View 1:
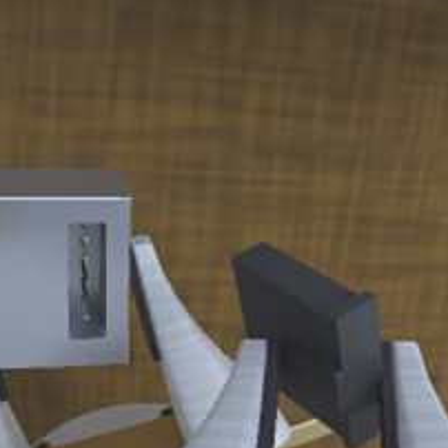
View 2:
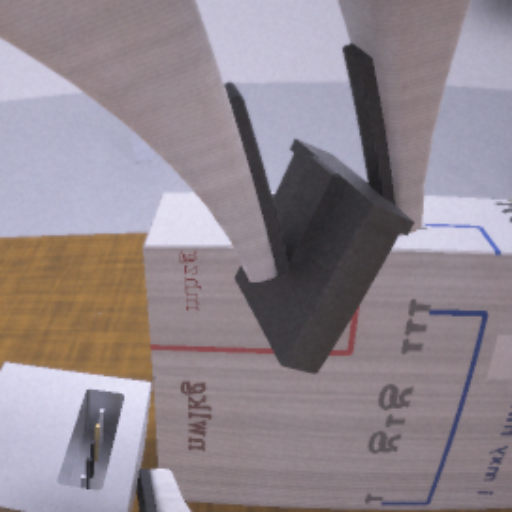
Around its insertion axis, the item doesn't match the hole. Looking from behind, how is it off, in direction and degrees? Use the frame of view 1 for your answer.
Counter-clockwise by 15.5°

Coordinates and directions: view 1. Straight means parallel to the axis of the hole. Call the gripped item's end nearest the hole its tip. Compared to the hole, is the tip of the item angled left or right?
Left.

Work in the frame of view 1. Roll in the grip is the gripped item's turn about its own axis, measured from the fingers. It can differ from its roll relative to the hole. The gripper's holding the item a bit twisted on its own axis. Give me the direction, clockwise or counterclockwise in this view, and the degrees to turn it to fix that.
Clockwise, 8.6°

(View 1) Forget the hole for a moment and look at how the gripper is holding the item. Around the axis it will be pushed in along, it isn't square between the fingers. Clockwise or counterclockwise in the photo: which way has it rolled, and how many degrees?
counterclockwise, 8.6 degrees

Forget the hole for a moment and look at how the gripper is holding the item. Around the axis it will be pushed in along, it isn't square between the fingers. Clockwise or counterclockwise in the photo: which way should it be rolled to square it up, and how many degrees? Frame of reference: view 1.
clockwise, 8.6 degrees

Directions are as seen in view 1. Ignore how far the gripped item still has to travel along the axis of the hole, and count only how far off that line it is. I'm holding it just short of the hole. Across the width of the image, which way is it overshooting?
To the right.
